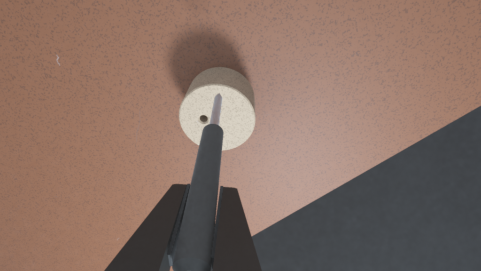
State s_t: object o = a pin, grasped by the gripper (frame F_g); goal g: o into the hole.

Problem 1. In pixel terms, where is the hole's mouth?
[203, 119]
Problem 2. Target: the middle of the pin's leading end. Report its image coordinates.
[219, 93]
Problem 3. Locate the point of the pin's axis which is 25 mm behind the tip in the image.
[215, 114]
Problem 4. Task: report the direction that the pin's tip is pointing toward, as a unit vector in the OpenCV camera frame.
[0.00, -0.56, 0.83]
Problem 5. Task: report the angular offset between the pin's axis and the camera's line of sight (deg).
25
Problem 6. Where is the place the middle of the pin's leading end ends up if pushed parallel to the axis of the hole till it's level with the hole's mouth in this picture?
[221, 85]
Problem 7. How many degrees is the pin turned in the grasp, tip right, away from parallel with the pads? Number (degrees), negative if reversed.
-2
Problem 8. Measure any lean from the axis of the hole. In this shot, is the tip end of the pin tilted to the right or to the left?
It's tilted to the left.
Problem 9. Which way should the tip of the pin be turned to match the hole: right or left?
Right
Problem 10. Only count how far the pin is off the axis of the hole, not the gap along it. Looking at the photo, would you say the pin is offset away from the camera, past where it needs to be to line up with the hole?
No
